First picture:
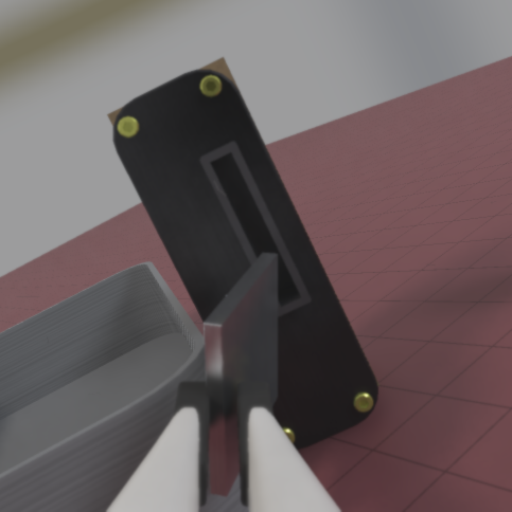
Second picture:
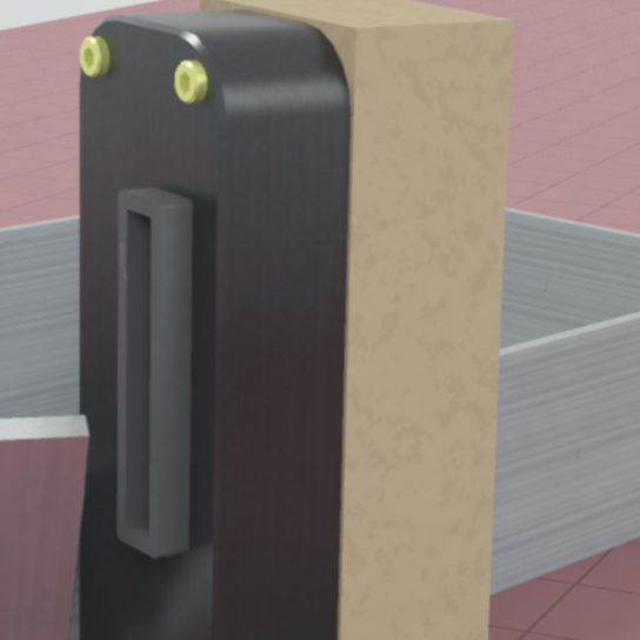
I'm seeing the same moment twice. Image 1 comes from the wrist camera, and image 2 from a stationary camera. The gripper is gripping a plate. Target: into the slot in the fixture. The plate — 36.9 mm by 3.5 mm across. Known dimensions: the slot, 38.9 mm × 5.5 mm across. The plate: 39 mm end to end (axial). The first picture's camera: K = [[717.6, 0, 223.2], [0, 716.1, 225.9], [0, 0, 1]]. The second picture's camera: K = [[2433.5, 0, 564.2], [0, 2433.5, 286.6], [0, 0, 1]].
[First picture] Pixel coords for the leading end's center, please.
(270, 326)
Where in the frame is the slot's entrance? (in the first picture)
(256, 231)
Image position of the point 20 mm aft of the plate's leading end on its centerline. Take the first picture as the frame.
(245, 366)
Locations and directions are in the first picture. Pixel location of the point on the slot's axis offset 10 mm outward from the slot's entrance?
(258, 238)
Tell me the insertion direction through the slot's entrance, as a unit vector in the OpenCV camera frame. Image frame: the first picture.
[0.00, -0.16, 0.99]
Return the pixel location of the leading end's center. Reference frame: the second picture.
(77, 539)
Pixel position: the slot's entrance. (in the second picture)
(138, 375)
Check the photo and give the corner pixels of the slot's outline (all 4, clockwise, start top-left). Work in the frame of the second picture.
(126, 208), (151, 217), (149, 539), (125, 527)
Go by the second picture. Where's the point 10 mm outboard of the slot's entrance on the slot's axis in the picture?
(61, 387)
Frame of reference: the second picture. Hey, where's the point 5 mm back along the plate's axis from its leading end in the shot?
(34, 542)
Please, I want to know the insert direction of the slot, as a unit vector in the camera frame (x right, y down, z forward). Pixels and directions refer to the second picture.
[0.76, -0.11, 0.64]
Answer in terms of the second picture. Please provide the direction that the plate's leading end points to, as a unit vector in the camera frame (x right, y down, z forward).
[0.94, -0.03, 0.33]
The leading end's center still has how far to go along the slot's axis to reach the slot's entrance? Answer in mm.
4.3 mm
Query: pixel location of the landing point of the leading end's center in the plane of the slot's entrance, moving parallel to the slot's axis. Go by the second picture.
(108, 533)
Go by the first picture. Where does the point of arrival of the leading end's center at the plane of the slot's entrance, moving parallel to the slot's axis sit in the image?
(269, 320)
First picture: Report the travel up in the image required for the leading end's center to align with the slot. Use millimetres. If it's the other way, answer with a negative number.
22.1
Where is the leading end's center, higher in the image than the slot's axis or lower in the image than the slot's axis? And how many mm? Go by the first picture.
22.1 mm lower
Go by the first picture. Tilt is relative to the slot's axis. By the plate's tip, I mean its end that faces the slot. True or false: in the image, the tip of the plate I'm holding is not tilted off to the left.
True
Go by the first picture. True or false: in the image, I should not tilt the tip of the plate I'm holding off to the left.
False
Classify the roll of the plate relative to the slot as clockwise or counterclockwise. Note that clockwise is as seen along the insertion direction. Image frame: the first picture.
Clockwise
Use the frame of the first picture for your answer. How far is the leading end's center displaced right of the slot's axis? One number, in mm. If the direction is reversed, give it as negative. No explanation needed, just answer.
3.3
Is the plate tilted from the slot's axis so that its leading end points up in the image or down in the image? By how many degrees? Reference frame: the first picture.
9 degrees up
